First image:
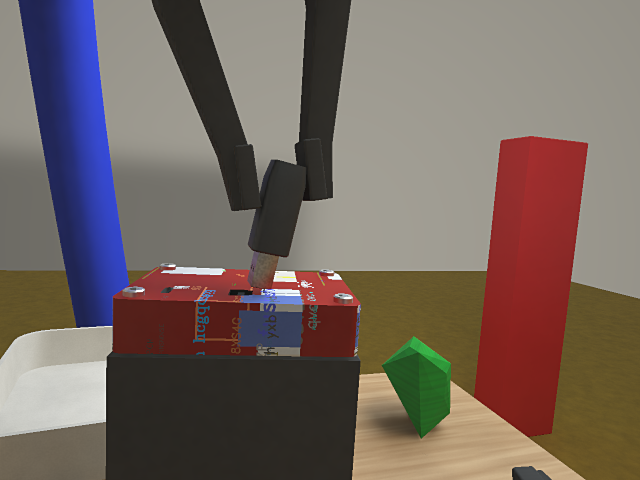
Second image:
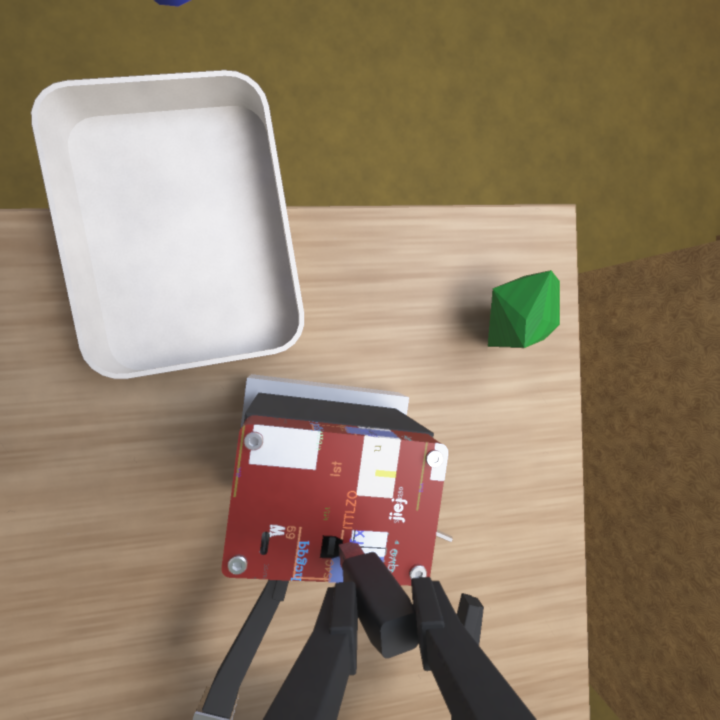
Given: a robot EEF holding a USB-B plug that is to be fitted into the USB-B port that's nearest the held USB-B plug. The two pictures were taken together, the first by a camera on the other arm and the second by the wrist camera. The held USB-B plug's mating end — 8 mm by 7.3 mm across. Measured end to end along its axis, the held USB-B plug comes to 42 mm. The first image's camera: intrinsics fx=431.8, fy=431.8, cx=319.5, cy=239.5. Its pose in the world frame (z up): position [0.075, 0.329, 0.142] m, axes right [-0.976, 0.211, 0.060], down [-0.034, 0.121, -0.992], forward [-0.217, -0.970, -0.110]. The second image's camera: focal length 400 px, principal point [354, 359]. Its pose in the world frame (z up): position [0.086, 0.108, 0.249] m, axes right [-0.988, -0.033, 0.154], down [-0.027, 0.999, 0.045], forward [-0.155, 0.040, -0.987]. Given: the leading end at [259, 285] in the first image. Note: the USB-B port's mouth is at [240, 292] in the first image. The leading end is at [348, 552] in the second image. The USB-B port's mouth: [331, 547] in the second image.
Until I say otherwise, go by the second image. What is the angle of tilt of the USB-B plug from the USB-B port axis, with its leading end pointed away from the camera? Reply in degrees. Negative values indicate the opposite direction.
-3

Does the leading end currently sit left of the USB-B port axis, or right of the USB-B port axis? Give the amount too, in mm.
5.6 mm right

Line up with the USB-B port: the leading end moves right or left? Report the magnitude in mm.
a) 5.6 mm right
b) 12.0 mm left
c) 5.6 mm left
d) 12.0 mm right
c

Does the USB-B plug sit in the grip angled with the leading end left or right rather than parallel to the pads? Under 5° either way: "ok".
left

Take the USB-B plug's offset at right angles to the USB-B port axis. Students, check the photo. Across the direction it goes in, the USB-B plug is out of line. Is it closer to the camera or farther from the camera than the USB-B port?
Farther

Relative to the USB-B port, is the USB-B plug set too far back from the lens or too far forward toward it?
Too far back from the lens, 2.4 mm.

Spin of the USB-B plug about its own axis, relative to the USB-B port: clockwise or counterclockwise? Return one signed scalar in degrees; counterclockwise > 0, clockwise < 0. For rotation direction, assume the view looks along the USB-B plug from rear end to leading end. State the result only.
+12

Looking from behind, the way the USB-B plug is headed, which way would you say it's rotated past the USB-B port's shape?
Counterclockwise.

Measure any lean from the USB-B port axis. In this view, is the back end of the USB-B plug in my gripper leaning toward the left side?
No

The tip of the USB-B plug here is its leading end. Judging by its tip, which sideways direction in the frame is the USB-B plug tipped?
Left

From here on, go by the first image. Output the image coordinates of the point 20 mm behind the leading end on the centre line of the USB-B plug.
[272, 228]

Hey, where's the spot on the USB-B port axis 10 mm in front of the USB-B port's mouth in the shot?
[242, 263]

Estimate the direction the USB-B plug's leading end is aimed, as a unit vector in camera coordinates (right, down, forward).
[-0.24, 0.97, 0.08]

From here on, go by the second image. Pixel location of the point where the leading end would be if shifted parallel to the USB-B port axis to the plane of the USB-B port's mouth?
[347, 548]

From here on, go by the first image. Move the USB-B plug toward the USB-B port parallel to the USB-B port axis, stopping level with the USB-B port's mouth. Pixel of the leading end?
[258, 293]

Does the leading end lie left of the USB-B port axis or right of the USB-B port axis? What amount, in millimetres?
6.1 mm right
